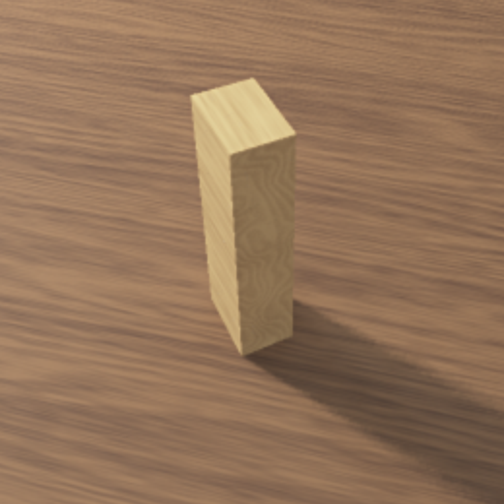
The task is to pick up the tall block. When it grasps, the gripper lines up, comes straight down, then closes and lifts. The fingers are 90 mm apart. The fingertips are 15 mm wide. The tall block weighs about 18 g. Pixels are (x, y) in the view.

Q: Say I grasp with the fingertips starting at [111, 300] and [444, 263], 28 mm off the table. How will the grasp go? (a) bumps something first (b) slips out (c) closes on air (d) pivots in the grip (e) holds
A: e
